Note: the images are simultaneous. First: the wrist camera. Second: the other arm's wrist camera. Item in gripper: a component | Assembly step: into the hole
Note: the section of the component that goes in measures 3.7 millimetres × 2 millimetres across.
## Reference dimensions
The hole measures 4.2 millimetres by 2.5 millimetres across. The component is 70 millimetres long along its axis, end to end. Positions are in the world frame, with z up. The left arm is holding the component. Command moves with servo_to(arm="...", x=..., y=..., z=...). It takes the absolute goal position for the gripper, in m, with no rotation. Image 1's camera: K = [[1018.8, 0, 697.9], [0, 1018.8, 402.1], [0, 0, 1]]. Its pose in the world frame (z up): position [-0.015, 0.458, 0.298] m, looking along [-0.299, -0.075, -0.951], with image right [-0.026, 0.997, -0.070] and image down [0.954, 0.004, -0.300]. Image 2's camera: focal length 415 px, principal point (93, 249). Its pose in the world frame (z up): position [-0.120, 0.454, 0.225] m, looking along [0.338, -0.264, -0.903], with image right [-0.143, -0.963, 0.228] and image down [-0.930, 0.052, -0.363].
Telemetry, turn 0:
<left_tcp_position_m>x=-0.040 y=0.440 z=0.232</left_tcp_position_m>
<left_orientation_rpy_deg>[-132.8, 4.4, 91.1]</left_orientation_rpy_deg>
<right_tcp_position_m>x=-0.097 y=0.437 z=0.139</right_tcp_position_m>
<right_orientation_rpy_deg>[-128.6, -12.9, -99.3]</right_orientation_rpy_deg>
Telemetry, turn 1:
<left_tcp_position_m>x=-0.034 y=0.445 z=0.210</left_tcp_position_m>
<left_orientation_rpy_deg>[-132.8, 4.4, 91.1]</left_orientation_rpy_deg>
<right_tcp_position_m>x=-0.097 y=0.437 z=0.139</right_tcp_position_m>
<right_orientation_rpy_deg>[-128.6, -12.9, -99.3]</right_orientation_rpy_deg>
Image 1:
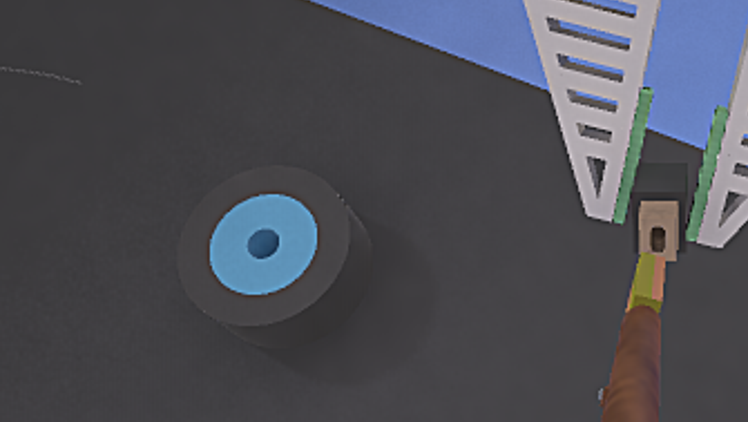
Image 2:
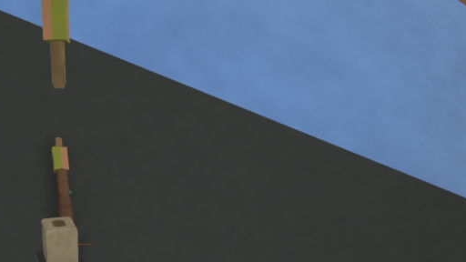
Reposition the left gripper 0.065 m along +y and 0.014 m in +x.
servo_to(arm="left", x=-0.020, y=0.510, z=0.210)

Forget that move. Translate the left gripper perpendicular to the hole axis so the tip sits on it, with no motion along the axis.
servo_to(arm="left", x=-0.030, y=0.445, z=0.206)
